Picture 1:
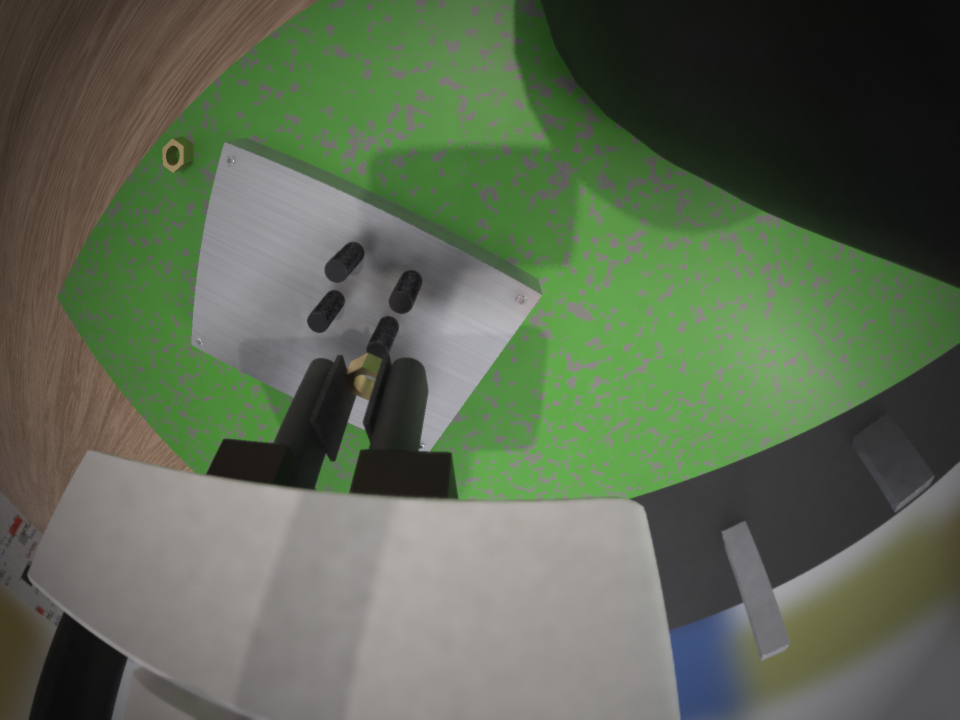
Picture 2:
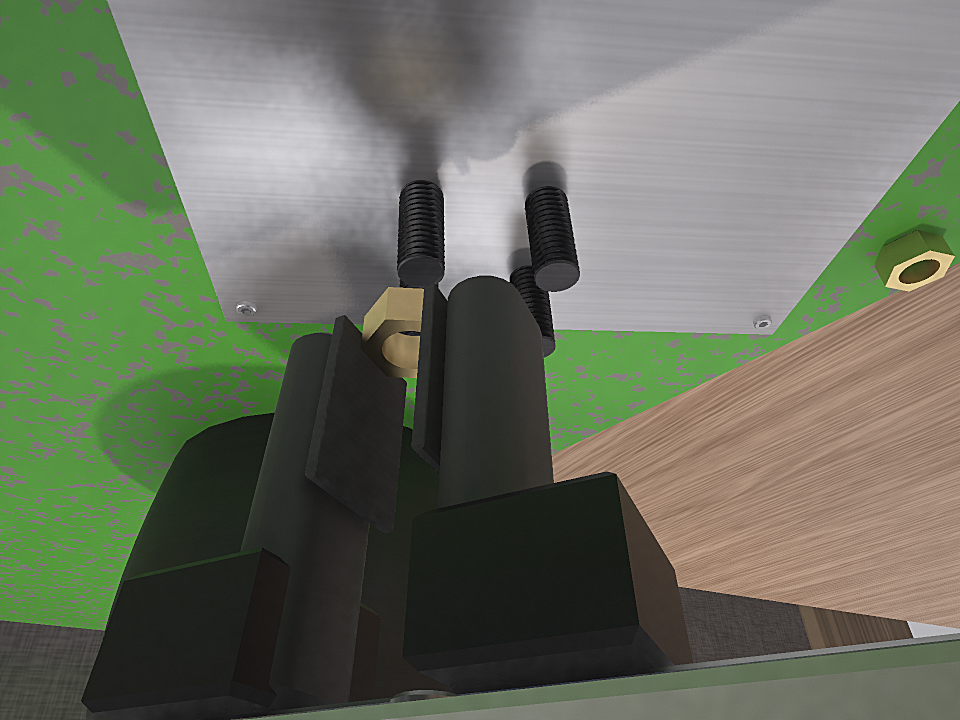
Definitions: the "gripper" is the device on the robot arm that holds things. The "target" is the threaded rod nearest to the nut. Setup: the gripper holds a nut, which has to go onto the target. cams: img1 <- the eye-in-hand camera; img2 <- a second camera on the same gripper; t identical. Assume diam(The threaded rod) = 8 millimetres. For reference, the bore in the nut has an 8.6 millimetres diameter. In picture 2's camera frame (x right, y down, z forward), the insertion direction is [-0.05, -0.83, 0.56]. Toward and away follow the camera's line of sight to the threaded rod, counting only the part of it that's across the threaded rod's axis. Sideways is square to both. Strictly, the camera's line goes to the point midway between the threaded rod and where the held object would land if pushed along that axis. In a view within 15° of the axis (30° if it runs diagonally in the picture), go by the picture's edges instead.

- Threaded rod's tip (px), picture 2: (421,273)
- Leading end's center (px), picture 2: (413,317)
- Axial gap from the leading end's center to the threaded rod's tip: 9 mm

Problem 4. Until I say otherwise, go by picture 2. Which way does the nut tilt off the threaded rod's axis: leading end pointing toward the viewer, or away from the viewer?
Away

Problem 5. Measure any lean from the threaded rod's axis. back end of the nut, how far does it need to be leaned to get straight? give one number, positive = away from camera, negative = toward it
+6°
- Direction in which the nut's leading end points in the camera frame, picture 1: [0.04, -0.66, 0.75]
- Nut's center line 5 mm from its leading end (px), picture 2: (411,341)
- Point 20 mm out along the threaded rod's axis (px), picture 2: (420,376)
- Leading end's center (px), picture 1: (372,370)
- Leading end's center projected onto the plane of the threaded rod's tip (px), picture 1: (379,353)
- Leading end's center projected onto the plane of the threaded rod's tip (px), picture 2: (414,271)
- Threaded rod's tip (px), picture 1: (377,351)
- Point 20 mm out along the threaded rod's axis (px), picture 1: (360,389)

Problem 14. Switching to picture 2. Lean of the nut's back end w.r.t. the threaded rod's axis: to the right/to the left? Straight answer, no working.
Left

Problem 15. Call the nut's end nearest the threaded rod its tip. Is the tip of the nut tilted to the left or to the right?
The tip is tilted to the right.

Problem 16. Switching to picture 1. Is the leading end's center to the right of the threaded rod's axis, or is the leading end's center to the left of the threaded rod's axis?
Right
